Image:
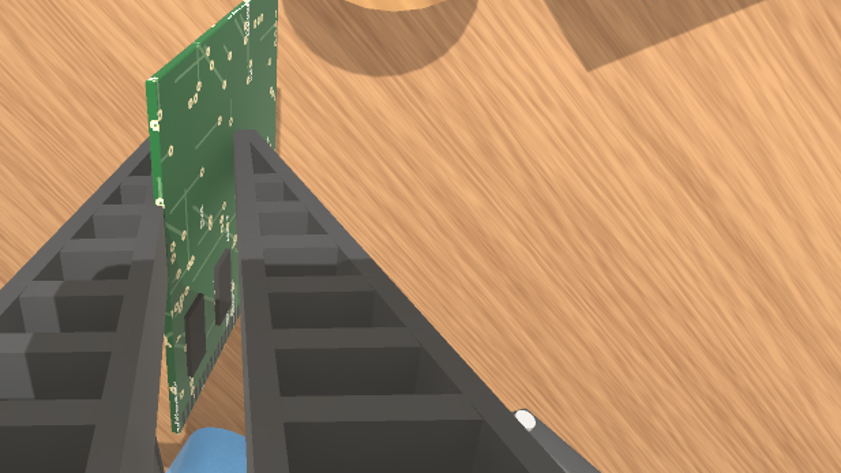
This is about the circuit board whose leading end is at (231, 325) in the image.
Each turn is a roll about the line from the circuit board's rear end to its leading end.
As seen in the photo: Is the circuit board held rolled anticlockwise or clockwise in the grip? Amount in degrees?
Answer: clockwise, 21°
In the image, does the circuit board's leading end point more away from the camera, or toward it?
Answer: away
